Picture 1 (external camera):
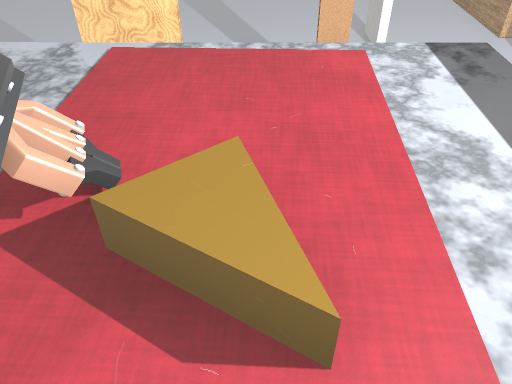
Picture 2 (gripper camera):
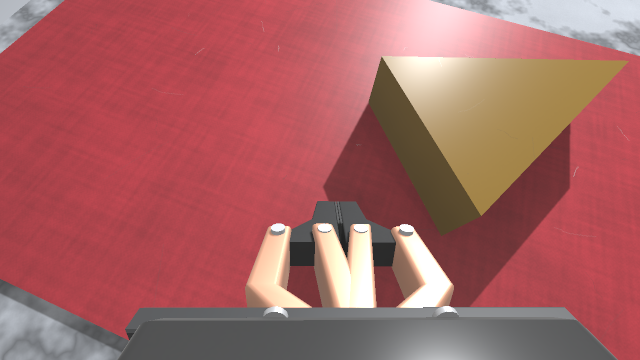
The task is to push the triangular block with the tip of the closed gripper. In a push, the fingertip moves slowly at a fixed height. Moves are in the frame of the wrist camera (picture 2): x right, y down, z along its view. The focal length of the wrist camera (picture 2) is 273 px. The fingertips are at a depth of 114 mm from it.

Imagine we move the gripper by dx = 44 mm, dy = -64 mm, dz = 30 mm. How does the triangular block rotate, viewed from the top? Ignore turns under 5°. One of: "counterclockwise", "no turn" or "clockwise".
clockwise
